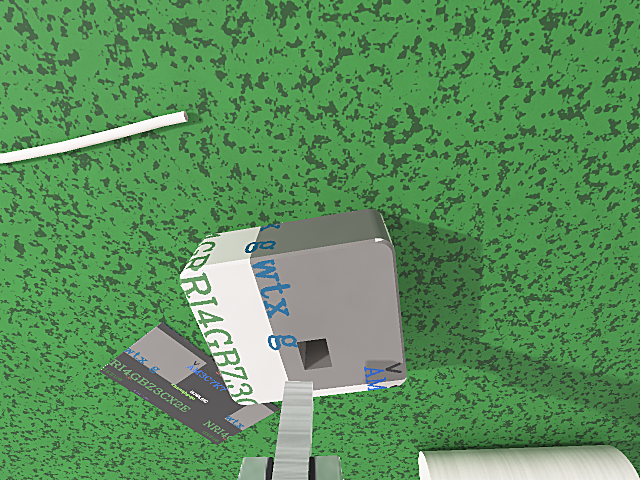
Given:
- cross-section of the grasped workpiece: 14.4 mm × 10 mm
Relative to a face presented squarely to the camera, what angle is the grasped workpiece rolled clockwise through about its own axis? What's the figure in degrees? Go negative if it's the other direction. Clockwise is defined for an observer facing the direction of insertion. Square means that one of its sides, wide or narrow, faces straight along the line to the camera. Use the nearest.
-5

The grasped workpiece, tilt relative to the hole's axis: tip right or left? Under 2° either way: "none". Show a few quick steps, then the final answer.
Tip at (299, 393)
20 mm back along its center line: (295, 446)
If it were straight, that would be at (296, 446)
The difference has a component of 1.3 px left
At about 3.11 px/mm, that's 1.3 / 3.11 = 0.4 mm
Its rear end leans asin(0.4 / 20) = 1° that way, so its tip points right
=> none

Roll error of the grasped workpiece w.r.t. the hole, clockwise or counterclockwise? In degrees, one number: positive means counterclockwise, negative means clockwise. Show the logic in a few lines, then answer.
Across its tip, its midline runs from (288, 392) to (311, 393)
Matched to the hole, that would run from (288, 394) to (310, 391)
So it's rolled about 10° clockwise
=> -10

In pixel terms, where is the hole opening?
(314, 354)

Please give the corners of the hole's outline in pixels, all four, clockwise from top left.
(296, 342), (325, 338), (332, 366), (304, 370)

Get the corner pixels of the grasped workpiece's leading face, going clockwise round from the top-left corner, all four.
(287, 381), (310, 381), (311, 404), (289, 404)

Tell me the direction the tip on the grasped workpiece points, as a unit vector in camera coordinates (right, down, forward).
[0.02, -0.48, 0.88]

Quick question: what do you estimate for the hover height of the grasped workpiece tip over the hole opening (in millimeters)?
18.9 mm

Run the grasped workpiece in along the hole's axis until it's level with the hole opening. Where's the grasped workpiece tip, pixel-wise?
(302, 354)
